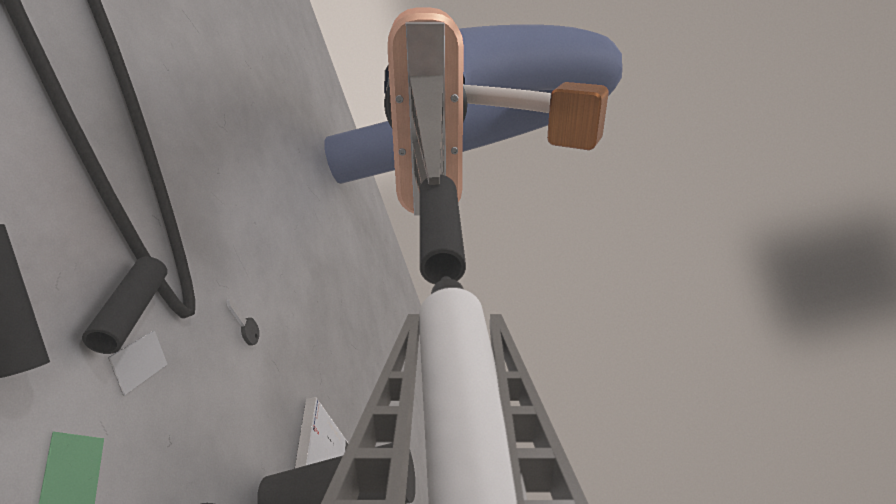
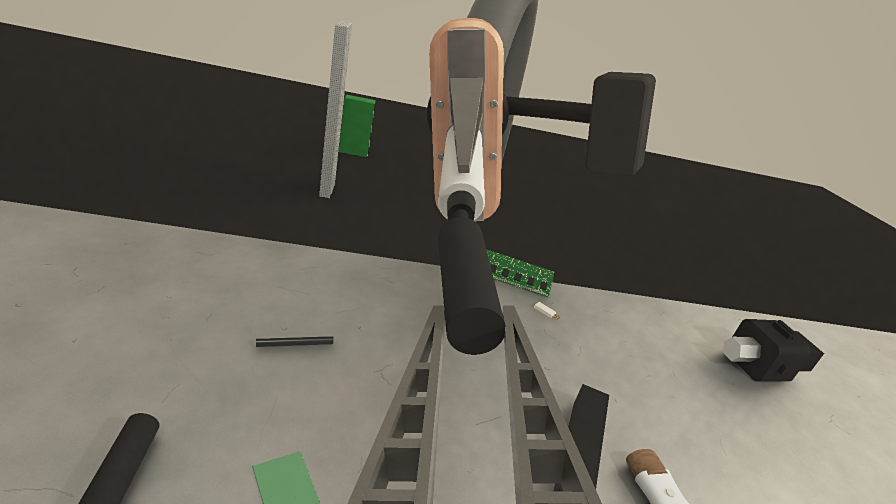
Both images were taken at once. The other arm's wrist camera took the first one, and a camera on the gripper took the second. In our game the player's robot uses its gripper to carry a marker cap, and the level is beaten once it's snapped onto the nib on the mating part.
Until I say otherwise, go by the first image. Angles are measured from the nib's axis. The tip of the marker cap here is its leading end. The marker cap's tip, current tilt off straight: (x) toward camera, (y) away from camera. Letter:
y
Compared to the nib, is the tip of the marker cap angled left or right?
Left.
